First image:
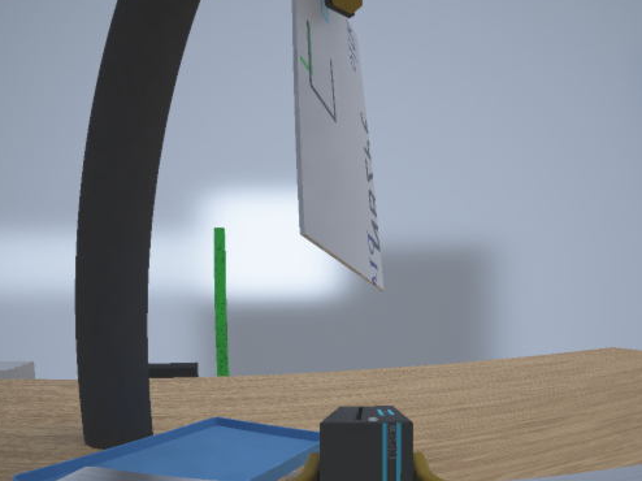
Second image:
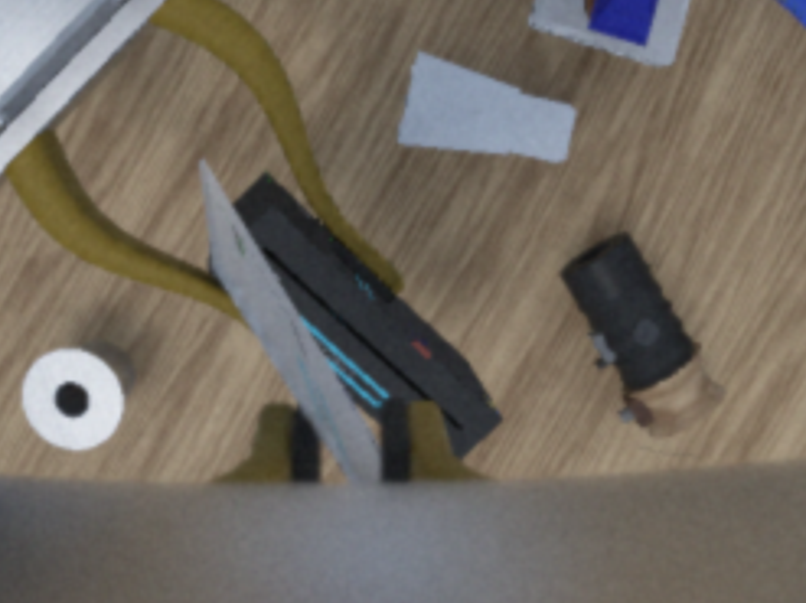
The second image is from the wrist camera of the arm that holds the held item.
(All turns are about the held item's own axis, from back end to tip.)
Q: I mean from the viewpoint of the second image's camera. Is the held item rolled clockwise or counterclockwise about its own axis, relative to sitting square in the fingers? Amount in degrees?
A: Counterclockwise, 30 deg
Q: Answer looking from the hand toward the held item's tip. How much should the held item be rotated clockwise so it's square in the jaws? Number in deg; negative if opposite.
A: 30
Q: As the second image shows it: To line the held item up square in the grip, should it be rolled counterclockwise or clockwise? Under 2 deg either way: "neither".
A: Clockwise
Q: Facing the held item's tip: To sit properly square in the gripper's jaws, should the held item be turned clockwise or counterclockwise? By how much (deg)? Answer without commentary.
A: Counterclockwise, 30 deg
